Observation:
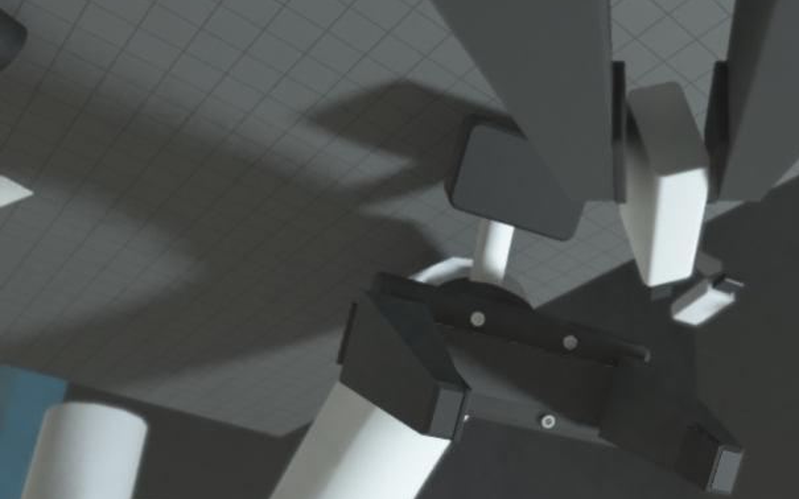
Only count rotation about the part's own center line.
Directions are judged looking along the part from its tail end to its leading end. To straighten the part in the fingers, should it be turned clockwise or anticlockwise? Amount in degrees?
clockwise, 16.6 deg
